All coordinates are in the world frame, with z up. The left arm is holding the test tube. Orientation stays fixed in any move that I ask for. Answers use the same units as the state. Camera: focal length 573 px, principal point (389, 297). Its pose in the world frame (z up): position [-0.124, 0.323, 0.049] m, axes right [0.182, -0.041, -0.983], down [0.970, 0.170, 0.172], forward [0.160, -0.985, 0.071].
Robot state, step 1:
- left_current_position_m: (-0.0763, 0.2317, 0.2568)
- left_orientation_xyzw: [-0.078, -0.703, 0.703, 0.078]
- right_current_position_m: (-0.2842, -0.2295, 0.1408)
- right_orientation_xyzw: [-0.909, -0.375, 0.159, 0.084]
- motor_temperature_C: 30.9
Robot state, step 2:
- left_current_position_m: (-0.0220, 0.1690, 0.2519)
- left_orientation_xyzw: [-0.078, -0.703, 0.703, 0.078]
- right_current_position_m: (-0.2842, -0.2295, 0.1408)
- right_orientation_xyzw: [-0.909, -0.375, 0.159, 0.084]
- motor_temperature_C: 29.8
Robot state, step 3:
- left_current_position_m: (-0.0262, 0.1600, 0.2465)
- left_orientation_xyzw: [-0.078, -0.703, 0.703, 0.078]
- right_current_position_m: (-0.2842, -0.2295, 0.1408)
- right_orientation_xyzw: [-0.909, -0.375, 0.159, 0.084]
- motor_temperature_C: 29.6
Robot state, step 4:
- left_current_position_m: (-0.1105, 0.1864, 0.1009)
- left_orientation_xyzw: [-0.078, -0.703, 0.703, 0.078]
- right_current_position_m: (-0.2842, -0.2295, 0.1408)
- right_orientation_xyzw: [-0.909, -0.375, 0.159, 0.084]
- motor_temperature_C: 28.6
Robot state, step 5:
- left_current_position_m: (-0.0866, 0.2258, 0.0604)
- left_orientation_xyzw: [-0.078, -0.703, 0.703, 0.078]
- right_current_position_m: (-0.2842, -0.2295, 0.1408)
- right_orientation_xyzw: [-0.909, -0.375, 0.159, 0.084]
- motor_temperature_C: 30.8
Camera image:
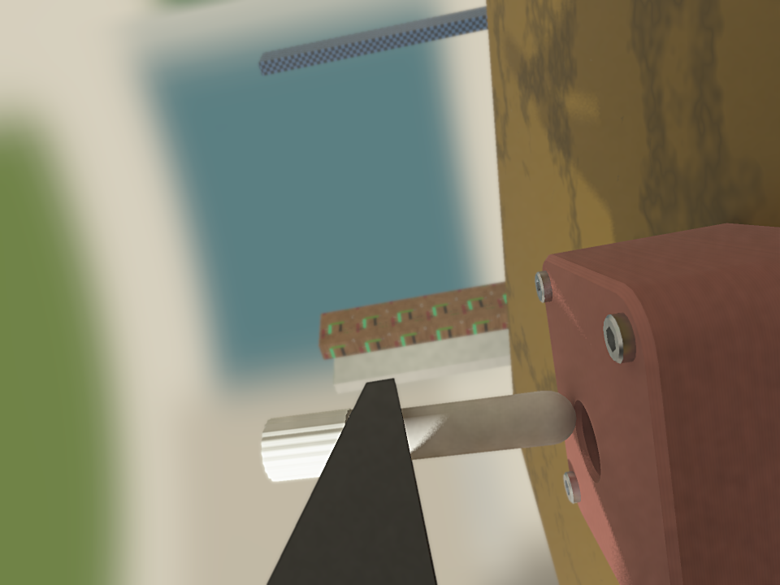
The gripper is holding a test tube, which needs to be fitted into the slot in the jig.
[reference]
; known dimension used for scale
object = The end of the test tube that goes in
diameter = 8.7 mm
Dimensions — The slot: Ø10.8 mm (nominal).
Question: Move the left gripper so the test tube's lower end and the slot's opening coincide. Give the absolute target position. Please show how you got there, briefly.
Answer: Now at (-0.0866, 0.2258, 0.0604)
Move by (0.0027, 0.0043, -0.0002)
x: -0.0866 + 0.0027 = -0.0839
y: 0.2258 + 0.0043 = 0.2301
z: 0.0604 - 0.0002 = 0.0602
So: (-0.0839, 0.2301, 0.0602)
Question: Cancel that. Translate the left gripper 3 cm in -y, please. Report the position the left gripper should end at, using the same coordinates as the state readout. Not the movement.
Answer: (-0.0866, 0.1958, 0.0604)
